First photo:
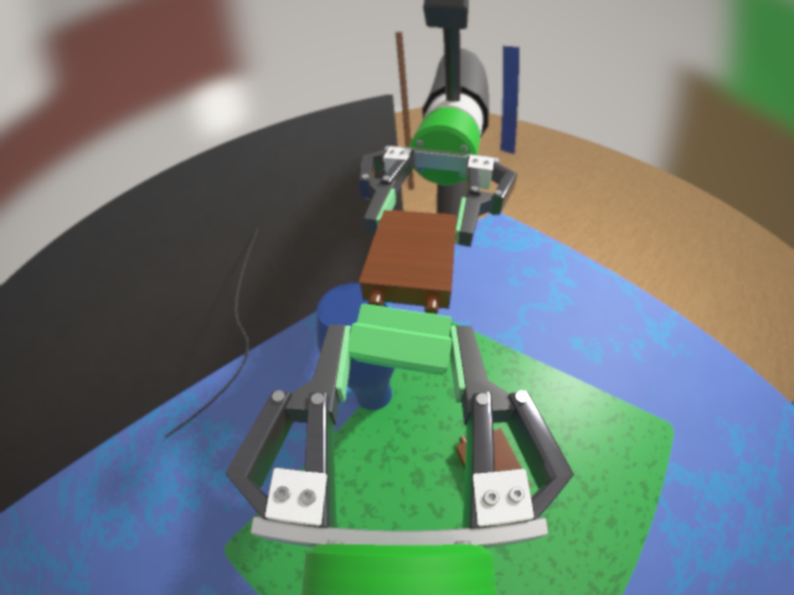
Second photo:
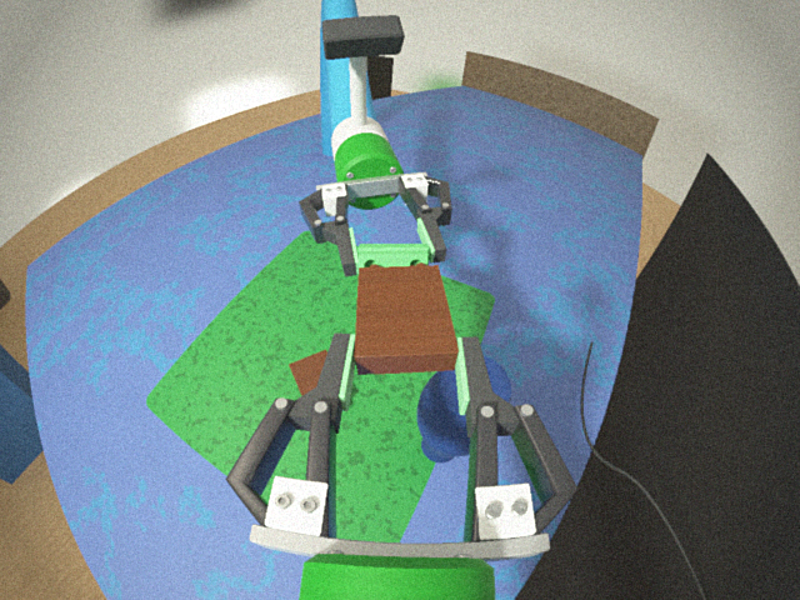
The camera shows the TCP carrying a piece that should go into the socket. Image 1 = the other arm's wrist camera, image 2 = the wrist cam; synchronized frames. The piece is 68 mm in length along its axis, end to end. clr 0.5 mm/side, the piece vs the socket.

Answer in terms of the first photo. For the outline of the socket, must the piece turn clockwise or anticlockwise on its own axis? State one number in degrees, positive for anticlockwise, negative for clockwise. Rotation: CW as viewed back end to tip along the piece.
0
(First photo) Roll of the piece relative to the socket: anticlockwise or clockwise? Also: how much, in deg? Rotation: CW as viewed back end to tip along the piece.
0°
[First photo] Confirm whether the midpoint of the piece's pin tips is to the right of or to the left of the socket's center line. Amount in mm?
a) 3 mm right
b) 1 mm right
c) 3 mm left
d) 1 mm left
c
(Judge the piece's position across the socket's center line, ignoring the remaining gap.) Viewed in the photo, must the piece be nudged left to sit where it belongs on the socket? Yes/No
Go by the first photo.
No
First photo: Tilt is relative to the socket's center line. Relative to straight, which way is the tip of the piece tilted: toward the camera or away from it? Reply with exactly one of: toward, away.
toward
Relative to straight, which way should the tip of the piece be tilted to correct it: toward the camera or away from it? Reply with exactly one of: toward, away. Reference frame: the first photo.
away
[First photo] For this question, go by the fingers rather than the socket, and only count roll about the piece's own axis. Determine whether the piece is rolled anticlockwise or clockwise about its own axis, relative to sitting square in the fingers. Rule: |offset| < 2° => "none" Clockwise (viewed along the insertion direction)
none
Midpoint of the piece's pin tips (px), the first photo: [402, 308]
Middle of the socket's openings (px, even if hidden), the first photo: [407, 314]
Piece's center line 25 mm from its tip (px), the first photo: [410, 270]
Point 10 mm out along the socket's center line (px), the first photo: [410, 294]
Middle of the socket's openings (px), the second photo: [393, 265]
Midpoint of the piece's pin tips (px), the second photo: [398, 267]
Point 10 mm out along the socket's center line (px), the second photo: [393, 271]
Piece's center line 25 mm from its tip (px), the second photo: [400, 296]
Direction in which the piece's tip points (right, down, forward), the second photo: [-0.06, -0.68, 0.73]
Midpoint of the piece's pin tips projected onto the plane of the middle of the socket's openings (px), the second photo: [398, 266]
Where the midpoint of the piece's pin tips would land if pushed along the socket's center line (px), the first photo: [401, 313]
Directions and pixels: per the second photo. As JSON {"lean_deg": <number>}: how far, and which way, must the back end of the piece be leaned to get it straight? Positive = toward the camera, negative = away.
{"lean_deg": 21}
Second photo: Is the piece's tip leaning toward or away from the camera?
It's leaning toward the camera.
